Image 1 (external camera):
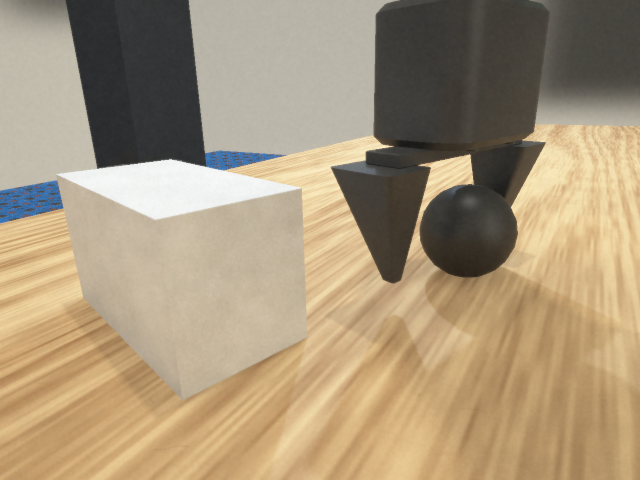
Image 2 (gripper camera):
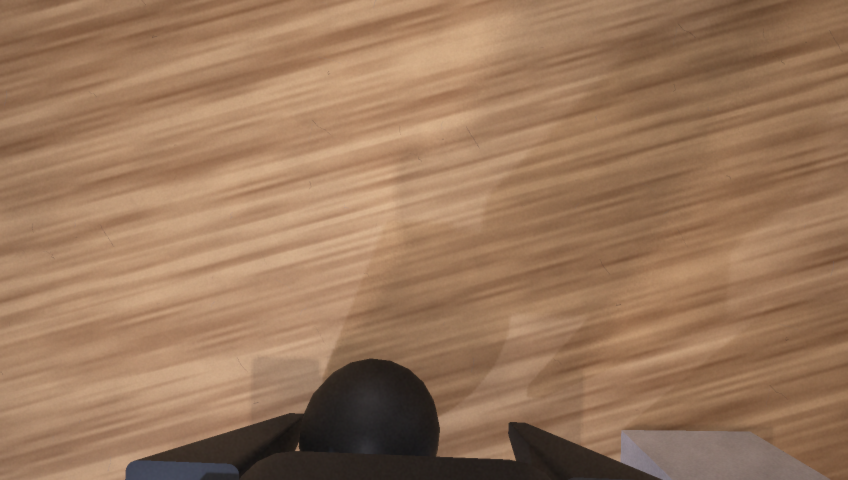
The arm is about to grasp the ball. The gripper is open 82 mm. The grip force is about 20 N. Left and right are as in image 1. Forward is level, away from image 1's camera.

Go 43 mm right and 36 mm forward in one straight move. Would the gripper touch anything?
Yes.
